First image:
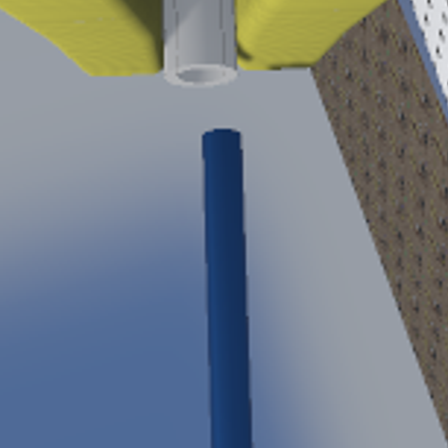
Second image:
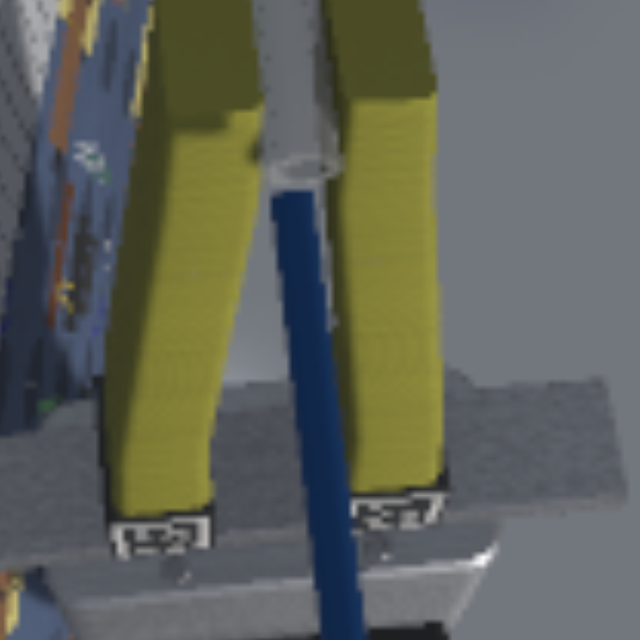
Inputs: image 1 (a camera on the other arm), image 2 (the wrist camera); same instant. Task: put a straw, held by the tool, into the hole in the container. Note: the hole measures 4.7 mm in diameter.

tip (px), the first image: [221, 136]
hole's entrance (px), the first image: [201, 75]
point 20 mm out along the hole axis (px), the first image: [208, 276]
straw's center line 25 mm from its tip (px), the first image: [229, 378]
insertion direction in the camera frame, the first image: [-0.04, -0.99, 0.15]
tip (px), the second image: [291, 196]
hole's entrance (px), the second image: [303, 171]
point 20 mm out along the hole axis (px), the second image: [327, 371]
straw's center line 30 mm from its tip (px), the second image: [330, 525]
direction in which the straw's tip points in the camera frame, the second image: [-0.12, -0.99, 0.00]
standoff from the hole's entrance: 5 mm
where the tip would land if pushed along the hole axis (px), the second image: [286, 149]
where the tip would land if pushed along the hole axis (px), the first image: [220, 91]
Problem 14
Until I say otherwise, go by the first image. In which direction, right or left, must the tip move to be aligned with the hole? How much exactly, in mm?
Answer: left, 2 mm
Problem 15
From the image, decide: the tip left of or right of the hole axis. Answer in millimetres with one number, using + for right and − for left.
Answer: 2
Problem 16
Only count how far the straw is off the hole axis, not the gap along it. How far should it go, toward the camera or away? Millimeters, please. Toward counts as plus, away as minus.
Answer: +5 mm
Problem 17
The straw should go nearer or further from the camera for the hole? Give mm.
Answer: Nearer, 5 mm.
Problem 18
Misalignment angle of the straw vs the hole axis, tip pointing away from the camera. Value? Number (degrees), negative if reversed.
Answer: 5
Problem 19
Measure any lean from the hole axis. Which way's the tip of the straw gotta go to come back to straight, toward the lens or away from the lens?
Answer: Toward
